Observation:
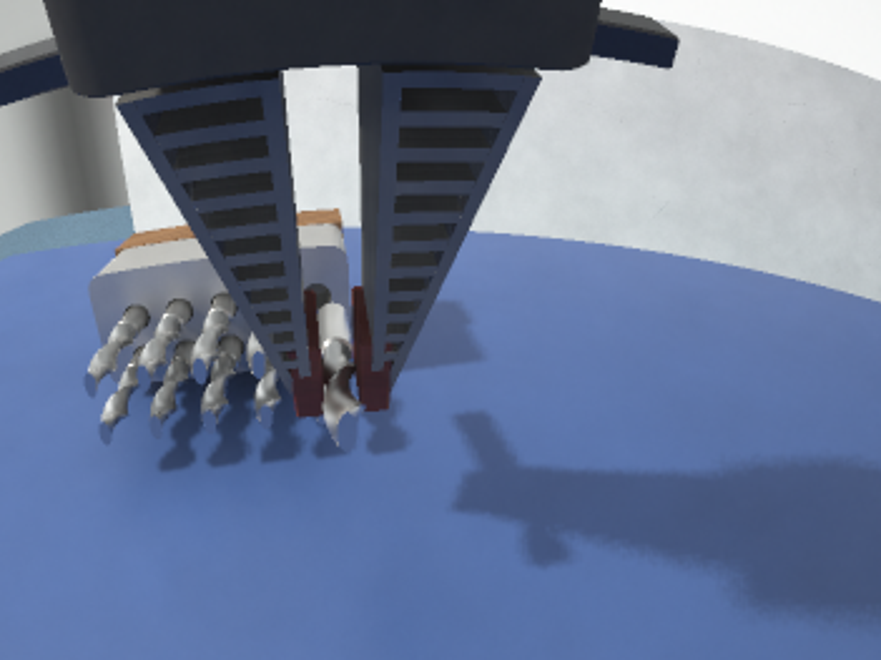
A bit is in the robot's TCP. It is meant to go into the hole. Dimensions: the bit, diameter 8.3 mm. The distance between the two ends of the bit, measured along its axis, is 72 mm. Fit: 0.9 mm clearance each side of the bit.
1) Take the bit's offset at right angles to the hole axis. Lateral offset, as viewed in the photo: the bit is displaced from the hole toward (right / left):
Right
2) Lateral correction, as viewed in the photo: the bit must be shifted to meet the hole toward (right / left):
Left
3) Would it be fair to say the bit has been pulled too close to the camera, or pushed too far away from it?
pulled
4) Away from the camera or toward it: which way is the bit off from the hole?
toward
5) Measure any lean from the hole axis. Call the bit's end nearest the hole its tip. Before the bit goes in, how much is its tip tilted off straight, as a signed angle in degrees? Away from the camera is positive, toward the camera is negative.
+3°
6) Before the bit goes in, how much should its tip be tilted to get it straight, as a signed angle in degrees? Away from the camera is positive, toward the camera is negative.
-3°
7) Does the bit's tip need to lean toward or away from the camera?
It needs to lean toward the camera.
